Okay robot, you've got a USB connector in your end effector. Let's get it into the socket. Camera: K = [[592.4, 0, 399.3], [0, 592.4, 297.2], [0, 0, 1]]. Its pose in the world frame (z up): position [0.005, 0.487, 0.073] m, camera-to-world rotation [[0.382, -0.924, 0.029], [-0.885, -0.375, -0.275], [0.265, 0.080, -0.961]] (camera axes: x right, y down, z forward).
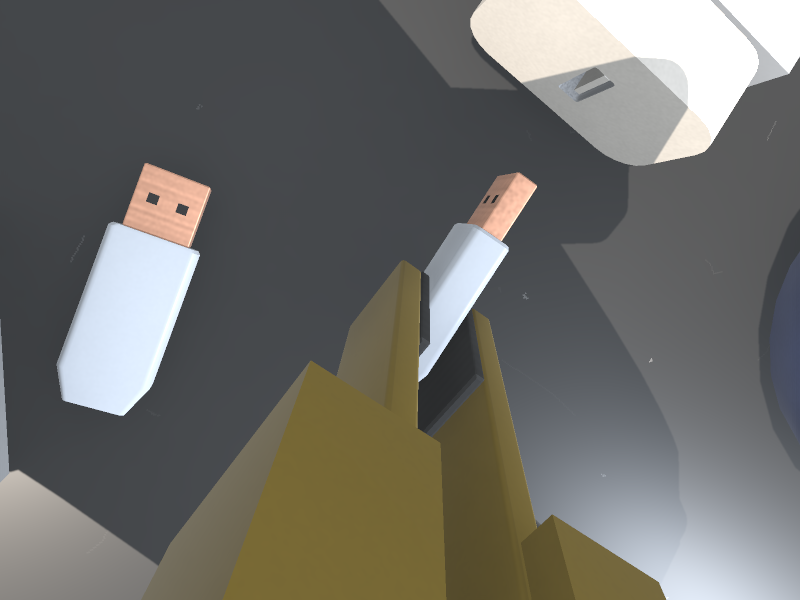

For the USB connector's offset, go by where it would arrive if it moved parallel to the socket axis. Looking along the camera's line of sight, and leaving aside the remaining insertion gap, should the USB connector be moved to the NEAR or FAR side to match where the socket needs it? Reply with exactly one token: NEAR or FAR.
NEAR

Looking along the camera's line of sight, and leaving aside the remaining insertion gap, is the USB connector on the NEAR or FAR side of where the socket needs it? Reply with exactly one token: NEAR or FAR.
FAR

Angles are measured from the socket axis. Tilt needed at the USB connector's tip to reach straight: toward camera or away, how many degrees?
Away, 7°

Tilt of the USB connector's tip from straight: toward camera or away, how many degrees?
Toward, 7°

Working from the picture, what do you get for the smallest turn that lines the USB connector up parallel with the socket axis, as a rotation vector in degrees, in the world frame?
[1, 7, -3]

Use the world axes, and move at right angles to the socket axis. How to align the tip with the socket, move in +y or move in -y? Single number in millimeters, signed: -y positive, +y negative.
0

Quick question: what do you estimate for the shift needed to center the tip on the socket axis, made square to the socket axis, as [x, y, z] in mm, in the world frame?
[0.0, 0.2, 3.7]

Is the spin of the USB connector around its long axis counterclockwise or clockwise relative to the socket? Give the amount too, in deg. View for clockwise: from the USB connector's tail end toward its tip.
4° counterclockwise

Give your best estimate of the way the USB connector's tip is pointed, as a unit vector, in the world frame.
[0.98, -0.15, 0.12]
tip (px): (517, 180)
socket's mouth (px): (585, 85)
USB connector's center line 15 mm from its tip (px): (472, 247)
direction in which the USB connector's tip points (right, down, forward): [0.54, -0.84, -0.05]
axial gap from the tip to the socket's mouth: 21 mm
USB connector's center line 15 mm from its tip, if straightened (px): (473, 246)
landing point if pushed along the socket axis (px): (575, 91)
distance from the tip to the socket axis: 4 mm
